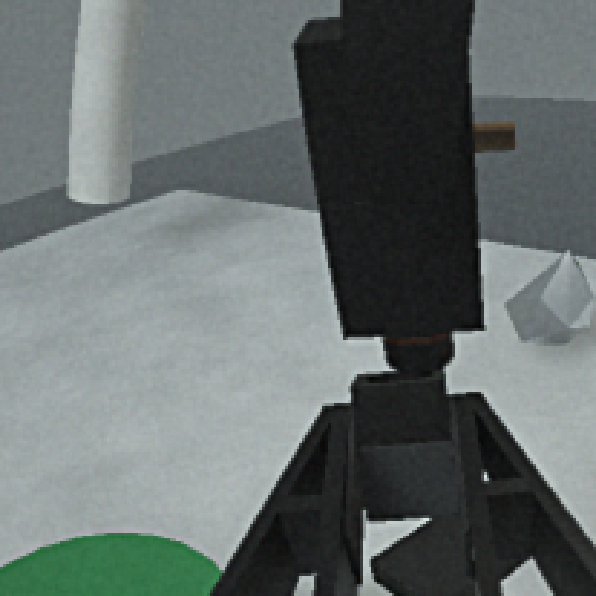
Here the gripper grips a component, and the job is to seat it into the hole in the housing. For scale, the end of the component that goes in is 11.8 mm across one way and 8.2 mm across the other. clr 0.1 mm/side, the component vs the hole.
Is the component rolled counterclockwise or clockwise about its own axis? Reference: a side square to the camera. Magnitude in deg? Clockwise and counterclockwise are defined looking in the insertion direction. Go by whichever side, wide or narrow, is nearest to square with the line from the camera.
6 degrees clockwise
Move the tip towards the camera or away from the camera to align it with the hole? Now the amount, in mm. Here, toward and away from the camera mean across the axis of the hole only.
Can't tell exactly from this view: probably between 0.0 mm and 12.0 mm away. A closer look or another angle would help.
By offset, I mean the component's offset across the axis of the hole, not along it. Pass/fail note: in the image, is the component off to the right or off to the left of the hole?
Off to the right
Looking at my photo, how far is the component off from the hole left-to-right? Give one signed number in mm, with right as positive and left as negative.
+3.8 mm
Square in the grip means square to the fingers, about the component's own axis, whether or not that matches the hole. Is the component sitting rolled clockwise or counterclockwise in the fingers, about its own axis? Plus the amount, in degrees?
4 degrees clockwise
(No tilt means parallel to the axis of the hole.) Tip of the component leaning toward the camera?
No
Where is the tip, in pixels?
(420, 356)
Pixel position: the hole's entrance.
(399, 376)
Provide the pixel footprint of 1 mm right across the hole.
5.8
